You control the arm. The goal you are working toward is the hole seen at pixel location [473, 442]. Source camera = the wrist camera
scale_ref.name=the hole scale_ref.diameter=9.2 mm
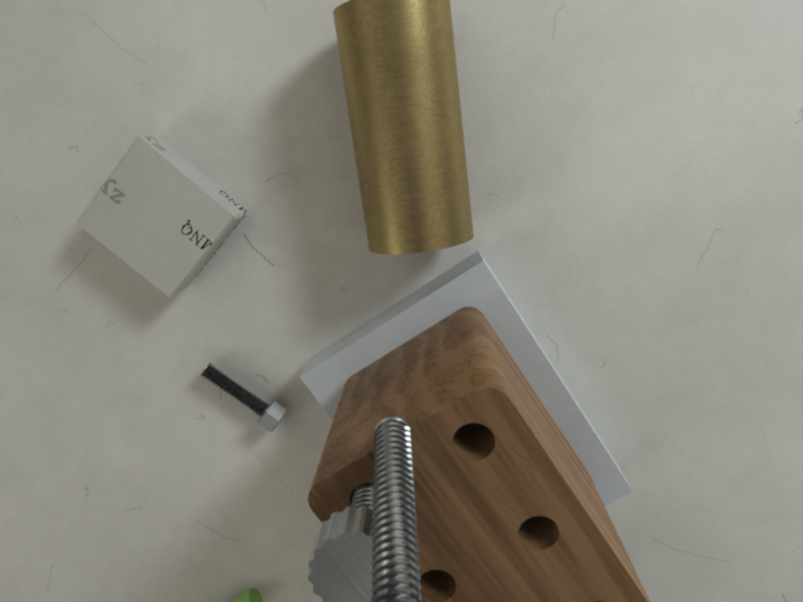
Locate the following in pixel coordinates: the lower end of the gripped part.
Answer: (392, 430)
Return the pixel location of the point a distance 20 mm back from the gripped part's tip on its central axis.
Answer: (393, 501)
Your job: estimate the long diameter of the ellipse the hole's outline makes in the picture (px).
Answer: 43
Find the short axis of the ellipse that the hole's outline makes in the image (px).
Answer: 38
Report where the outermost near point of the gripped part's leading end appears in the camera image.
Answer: (391, 416)
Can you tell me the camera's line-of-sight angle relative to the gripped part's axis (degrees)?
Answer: 39
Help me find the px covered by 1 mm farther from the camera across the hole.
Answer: 4.1
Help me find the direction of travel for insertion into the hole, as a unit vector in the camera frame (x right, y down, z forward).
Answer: [0.04, -0.28, 0.96]
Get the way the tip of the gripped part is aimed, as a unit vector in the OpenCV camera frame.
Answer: [-0.03, -0.45, 0.89]
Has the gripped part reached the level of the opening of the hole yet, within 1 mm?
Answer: yes
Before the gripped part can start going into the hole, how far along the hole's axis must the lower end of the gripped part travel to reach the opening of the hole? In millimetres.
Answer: 0.8 mm
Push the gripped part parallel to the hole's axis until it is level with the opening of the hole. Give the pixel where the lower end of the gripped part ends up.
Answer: (392, 428)
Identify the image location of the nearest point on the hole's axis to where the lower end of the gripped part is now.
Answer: (474, 444)
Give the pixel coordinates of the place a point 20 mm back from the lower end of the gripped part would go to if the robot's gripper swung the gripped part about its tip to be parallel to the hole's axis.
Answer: (386, 485)
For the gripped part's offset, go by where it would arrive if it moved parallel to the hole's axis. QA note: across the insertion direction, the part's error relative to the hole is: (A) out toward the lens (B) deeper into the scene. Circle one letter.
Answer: A
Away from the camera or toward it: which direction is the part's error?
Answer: Toward the camera.
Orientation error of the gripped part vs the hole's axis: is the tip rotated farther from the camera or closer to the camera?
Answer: closer
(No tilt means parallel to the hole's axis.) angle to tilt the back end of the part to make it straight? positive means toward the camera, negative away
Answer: +11°
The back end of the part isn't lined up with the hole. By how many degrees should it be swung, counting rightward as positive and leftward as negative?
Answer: -4°
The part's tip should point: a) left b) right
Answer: b
